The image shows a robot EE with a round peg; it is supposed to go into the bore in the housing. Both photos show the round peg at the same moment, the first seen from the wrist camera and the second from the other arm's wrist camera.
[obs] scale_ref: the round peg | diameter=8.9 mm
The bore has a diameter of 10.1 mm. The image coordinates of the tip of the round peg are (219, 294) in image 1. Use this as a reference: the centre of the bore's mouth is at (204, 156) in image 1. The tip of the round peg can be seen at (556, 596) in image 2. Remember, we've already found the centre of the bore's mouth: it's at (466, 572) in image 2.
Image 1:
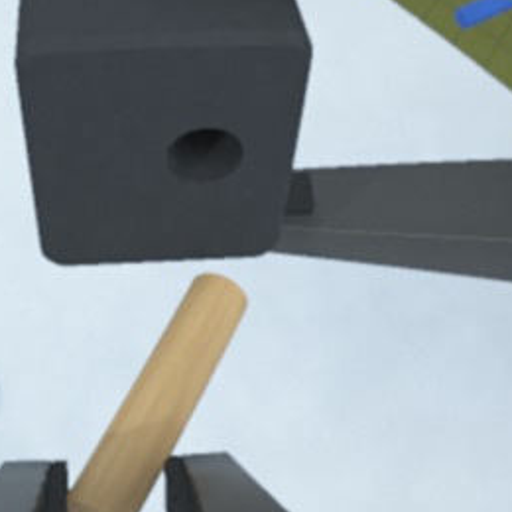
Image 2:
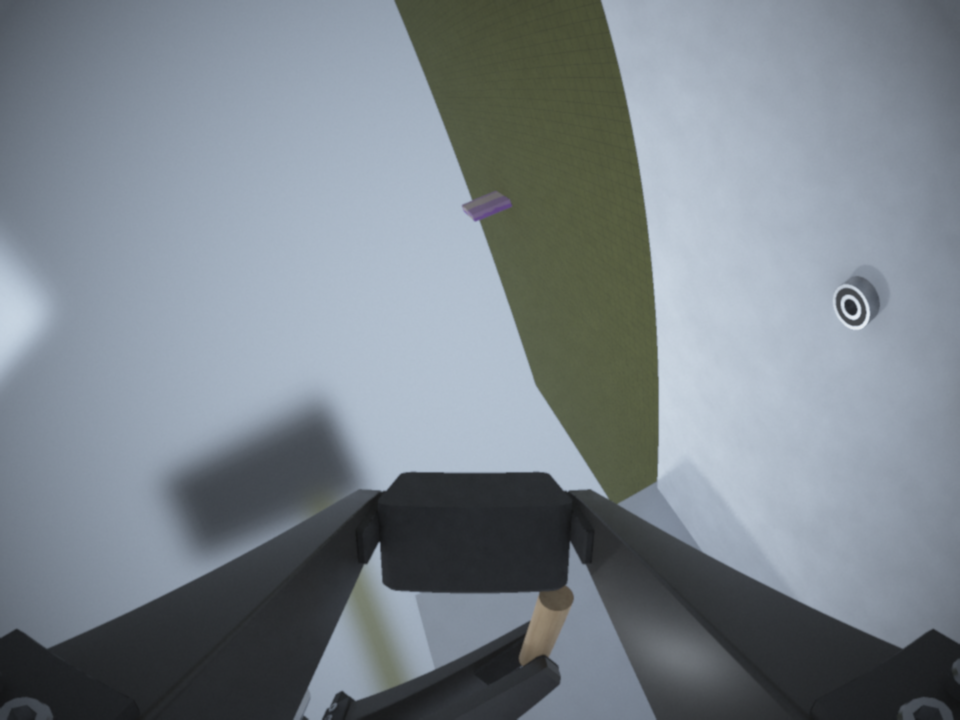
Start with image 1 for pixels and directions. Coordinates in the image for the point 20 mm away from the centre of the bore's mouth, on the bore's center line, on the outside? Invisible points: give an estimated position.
(224, 281)

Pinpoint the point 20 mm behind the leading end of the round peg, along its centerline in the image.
(161, 401)

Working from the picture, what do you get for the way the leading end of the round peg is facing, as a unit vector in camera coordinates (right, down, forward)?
[0.47, -0.65, 0.60]

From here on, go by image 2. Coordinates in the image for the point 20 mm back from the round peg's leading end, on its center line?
(543, 632)

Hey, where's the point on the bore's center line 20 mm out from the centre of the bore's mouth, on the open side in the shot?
(466, 637)

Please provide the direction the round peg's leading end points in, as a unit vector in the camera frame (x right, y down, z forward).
[0.05, -0.90, -0.44]

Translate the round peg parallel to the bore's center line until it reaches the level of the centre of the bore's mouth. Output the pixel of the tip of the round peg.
(557, 574)

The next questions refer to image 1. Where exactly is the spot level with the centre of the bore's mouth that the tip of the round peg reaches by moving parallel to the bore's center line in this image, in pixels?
(214, 260)

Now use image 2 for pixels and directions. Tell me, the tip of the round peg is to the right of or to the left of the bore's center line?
right

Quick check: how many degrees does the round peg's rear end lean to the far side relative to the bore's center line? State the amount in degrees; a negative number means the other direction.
29

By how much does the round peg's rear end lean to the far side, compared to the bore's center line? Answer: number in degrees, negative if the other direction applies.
29

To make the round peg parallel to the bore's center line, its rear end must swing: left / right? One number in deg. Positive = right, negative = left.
5

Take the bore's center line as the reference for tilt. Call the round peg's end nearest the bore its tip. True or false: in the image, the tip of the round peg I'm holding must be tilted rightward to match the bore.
False

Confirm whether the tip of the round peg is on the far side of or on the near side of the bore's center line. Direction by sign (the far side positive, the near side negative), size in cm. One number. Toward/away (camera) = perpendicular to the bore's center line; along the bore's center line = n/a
-0.08

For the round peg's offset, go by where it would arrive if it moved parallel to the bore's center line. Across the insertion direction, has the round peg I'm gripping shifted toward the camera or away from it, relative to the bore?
It has shifted toward the camera.

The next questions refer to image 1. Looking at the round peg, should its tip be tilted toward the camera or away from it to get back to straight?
toward

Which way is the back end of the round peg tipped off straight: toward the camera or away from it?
The back end is tipped toward the camera.
